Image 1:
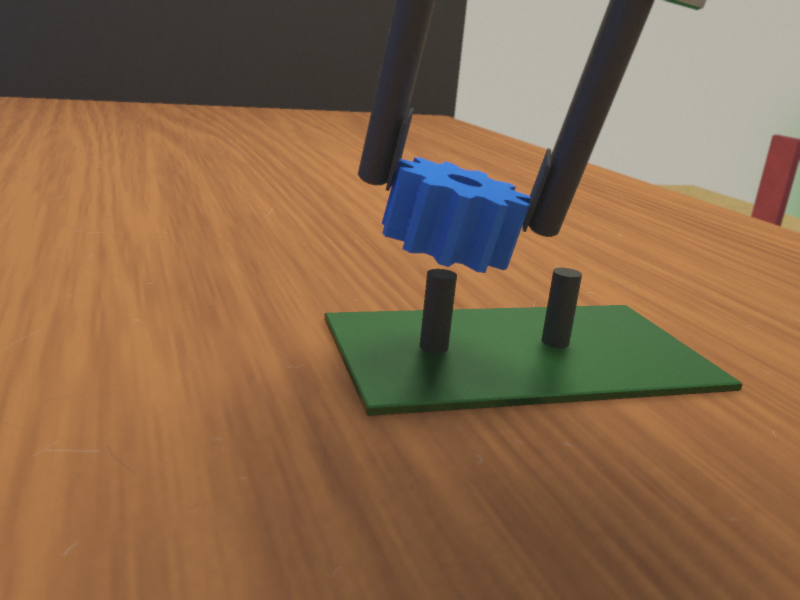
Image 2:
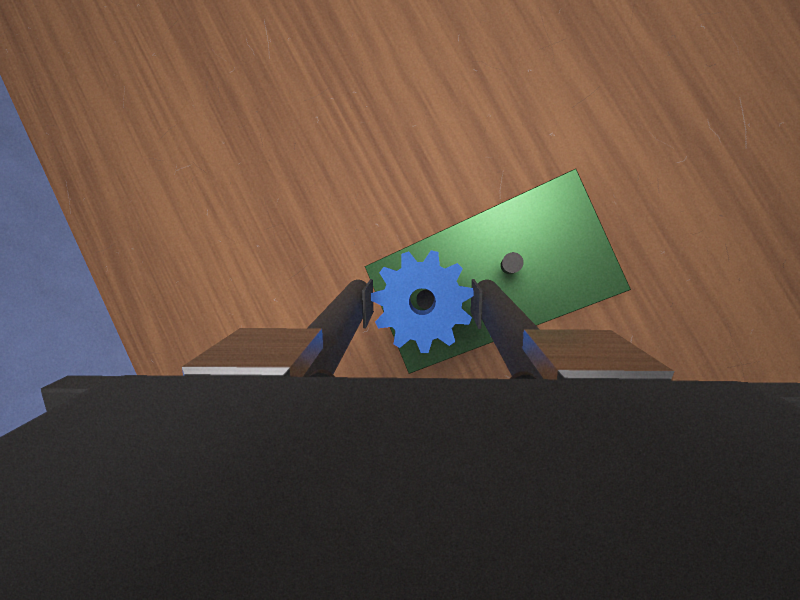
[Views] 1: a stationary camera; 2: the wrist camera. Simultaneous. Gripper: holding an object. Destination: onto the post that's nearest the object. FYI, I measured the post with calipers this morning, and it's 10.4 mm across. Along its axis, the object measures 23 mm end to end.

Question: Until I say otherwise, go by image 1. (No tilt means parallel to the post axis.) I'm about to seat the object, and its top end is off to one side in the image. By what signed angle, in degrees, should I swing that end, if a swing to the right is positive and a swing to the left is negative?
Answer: -10°

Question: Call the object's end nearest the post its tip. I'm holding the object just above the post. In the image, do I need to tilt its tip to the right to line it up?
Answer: Yes

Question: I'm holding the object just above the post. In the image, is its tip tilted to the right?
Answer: No
